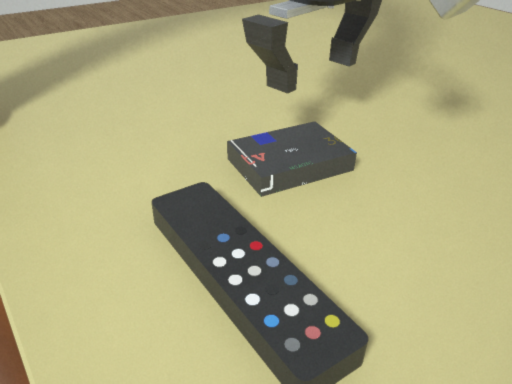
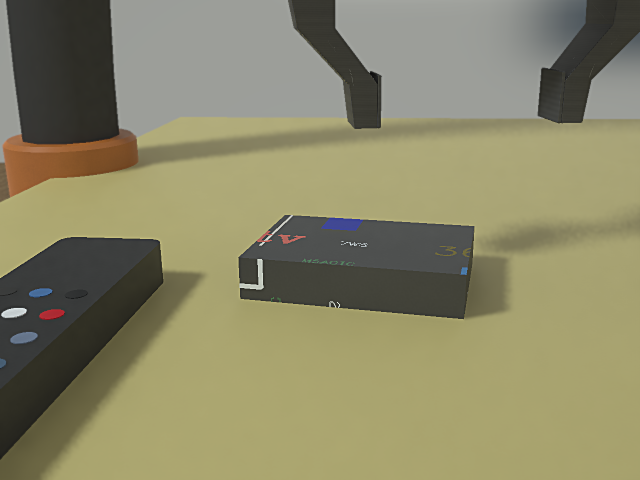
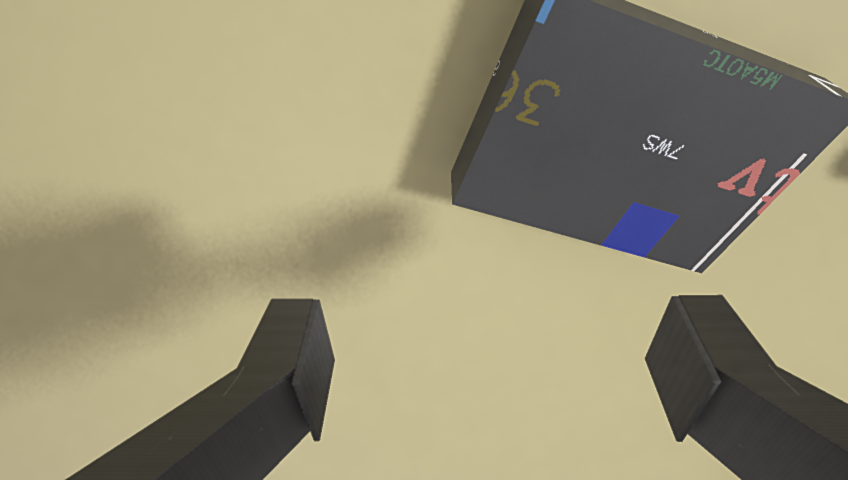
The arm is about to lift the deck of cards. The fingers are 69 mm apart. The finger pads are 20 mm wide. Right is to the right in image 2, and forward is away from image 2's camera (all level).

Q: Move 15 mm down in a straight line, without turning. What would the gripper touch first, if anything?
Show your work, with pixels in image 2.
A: Path of the gripper's tip: (462, 121) to (460, 159)
Height above the table: 59 mm to 44 mm
Nothing is in the way.
Answer: Nothing
